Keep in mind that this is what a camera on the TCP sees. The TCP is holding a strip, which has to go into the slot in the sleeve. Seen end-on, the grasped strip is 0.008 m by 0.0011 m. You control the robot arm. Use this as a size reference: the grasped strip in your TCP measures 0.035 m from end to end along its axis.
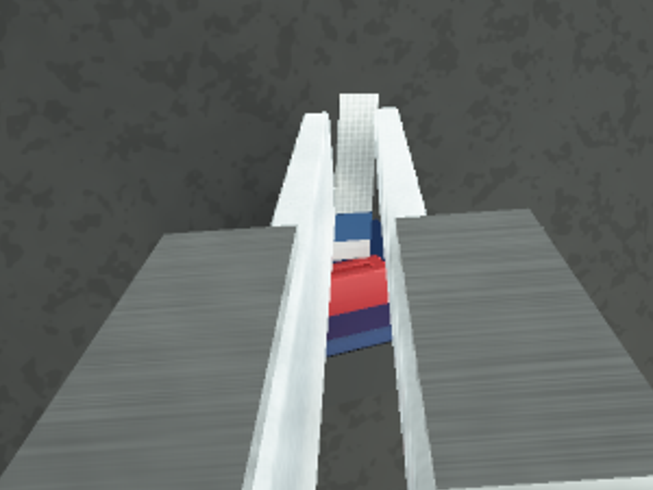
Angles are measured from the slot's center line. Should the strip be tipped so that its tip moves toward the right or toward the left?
Its tip should move toward the right.
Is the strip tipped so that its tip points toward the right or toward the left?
Its tip points toward the left.
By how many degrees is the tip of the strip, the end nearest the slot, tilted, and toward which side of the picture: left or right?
7° to the left
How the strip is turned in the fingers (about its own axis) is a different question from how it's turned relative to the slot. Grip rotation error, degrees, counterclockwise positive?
+17°
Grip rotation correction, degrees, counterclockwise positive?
-17°
